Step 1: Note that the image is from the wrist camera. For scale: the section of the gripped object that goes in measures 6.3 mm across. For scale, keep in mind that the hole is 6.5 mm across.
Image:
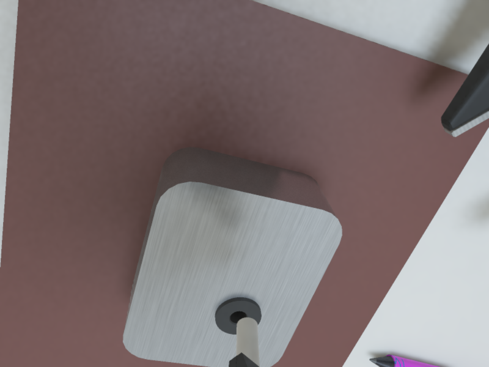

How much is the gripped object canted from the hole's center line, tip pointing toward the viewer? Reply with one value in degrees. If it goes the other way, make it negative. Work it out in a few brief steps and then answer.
If it were straight, the gripped object would be seen about 48° from end-on
It's seen about 42° from end-on
Its back end leans 48 - 42 = 6° toward the viewer, so its tip points away from the viewer
So: -6
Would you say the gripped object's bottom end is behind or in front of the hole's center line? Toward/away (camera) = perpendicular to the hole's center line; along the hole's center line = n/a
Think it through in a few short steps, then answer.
Tip at x=247, y=325, hole at x=238, y=318
Gap along the axis ≈ 26.7 mm
Pushed straight in, it lands at x=238, y=267
Its miss has a component of 50.5 px toward the viewer
Scale that way ≈ 2.02 px/mm
Offset = 50.5 / 2.02 = 25.0 mm
So: In front
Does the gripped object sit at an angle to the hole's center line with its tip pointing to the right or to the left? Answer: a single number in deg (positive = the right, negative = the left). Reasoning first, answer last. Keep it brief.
Tip at x=247, y=325
10 mm back along its center line: x=247, y=351
If it were straight, that would be at x=251, y=354
The difference has a component of 3.5 px to the left
At about 3.63 px/mm, that's 3.5 / 3.63 = 1.0 mm
Its back end leans asin(1.0 / 10) = 6° that way, so its tip points to the right
So: 6
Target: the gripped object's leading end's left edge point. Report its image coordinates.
x=236, y=326
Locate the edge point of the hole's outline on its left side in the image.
x=230, y=319
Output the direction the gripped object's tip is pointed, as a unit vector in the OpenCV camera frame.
[0.00, -0.37, 0.93]
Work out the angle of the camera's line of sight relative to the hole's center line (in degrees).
47
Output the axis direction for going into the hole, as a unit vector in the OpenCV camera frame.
[-0.11, -0.47, 0.88]
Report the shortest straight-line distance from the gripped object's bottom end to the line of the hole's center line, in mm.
25.1
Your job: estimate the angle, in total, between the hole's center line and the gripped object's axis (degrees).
9
